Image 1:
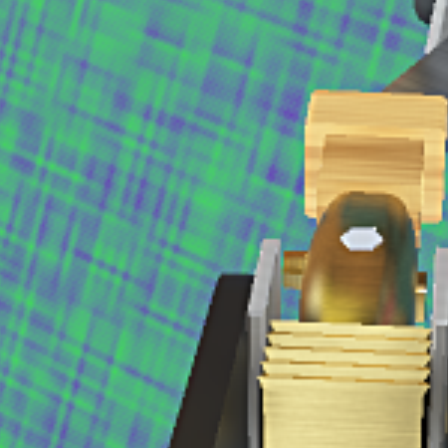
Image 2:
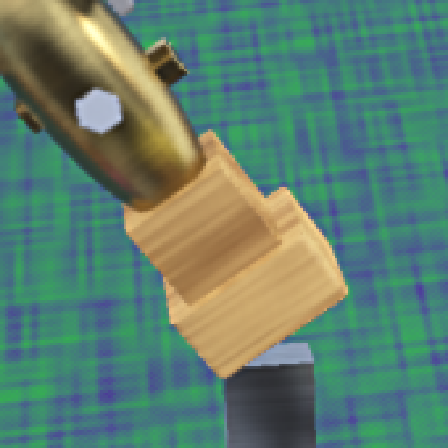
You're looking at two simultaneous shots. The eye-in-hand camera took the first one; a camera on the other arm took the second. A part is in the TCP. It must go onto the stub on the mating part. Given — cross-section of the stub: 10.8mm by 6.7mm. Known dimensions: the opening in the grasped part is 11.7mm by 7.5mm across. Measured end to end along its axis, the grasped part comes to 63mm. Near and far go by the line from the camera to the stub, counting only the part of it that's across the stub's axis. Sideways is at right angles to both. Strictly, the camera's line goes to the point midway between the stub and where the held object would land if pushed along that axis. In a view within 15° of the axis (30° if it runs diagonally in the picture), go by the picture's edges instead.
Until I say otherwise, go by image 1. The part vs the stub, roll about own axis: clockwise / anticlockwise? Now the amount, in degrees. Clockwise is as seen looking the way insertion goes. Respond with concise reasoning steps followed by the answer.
Across its leading end, its midline runs from x=311, y=134 to x=445, y=141
Matched to the stub, that would run from x=311, y=134 to x=445, y=140
So it's rolled about 0°
Final answer: 0 deg
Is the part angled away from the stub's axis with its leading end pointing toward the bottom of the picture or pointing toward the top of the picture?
up
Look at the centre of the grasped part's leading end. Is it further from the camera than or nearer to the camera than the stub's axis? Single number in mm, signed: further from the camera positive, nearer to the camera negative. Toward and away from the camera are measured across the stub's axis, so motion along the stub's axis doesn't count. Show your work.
Image 1: leading end at x=378, y=137, stub at x=411, y=123
Image 2: leading end at x=276, y=310, stub at x=266, y=354
Let g be the gap along the axis, d the offset away from image 1's camera, and s the offset downward in image 1
s ≈ -1.5 mm
In image 1 it looks 4.8 mm out along the axis: 0.77 g + 0.64 d = 4.8
In image 2 it looks 1.4 mm across the axis (right is positive): 0.56 d - 0.83 s = 1.4
Solving: g = 6.0 mm, d = 0.3 mm
Final answer: 0.3
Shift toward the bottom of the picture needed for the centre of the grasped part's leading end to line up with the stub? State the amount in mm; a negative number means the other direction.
1.5
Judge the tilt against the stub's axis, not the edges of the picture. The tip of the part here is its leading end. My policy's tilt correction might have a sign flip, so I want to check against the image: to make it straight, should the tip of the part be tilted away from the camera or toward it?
The tip should be tilted toward the camera.
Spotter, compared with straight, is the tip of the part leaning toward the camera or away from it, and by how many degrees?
Away from the camera, 29°
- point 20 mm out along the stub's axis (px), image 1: x=322, y=199
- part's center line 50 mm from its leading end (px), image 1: x=351, y=359
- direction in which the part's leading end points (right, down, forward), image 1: [0.02, -0.45, 0.90]
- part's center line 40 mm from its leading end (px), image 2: x=67, y=56
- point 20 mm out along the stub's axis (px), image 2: x=260, y=197
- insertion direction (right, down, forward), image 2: [0.02, 0.94, 0.33]
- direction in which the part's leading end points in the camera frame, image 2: [0.54, 0.69, 0.48]
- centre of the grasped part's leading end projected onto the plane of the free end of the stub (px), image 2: x=278, y=356
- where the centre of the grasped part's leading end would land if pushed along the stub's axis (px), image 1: x=404, y=116
